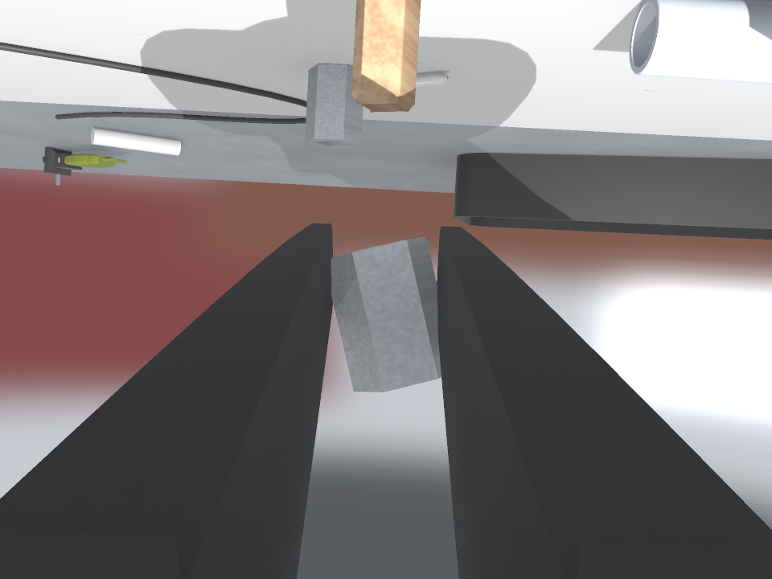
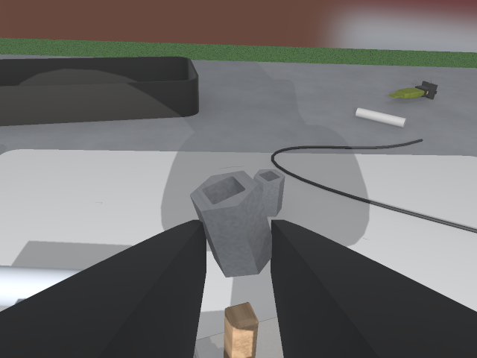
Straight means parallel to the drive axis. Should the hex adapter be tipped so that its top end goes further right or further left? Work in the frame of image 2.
right

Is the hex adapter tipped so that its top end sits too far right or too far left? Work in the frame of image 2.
left

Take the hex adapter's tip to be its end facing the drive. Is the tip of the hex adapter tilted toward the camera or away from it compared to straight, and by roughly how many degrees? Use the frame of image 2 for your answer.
Away from the camera, 2°

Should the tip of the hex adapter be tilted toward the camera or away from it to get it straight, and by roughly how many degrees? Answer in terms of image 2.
Toward the camera, 2°

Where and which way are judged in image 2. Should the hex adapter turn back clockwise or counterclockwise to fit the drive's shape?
clockwise
